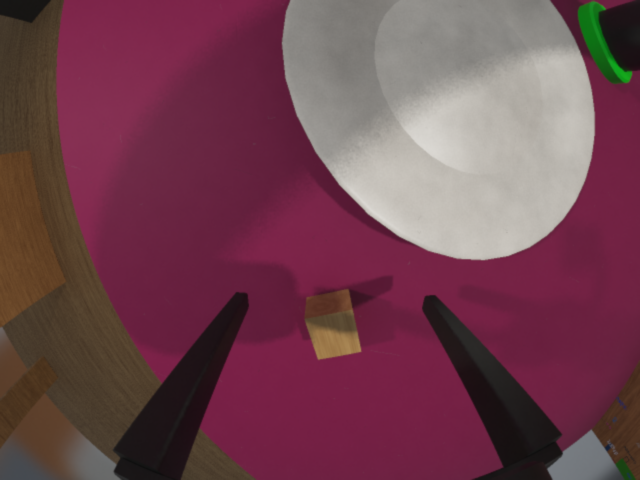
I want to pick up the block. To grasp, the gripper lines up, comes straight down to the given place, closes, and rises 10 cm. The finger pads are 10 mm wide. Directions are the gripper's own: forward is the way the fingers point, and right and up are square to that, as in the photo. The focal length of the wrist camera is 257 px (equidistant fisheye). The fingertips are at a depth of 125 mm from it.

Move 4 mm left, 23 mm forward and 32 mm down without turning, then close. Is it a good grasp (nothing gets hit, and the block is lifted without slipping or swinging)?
Yes.

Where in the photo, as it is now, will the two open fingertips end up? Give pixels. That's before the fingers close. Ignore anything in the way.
(256, 323) and (395, 326)

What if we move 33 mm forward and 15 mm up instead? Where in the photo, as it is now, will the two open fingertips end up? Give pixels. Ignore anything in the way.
(260, 250) and (409, 254)

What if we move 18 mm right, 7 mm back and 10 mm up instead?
(280, 290) and (461, 289)

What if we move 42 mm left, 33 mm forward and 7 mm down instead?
(202, 278) and (339, 285)
